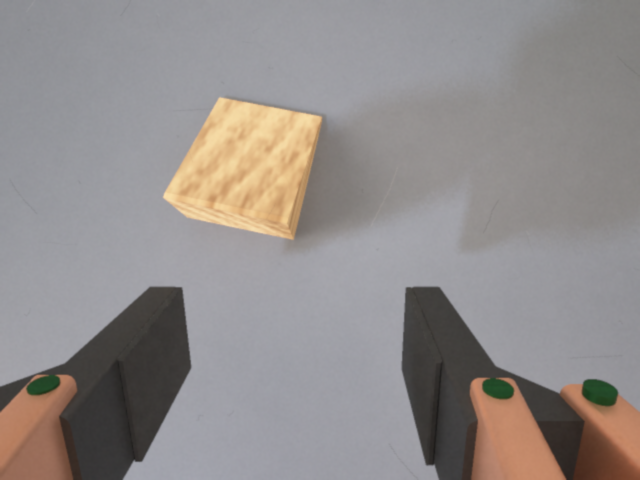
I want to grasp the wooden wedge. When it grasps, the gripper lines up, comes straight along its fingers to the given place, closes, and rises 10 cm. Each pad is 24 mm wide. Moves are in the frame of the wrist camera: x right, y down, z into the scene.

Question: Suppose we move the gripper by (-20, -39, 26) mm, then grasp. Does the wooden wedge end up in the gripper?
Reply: No

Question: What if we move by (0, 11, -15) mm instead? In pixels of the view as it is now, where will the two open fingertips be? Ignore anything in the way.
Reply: (167, 390) and (415, 392)

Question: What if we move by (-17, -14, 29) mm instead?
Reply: (163, 268) and (334, 268)

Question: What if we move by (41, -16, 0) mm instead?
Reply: (345, 265) and (563, 265)

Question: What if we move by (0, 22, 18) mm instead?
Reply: (204, 391) and (391, 392)

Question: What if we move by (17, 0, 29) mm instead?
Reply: (265, 310) and (438, 310)

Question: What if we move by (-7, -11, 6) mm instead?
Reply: (168, 285) and (372, 285)

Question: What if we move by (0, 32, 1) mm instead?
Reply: (189, 449) and (402, 451)
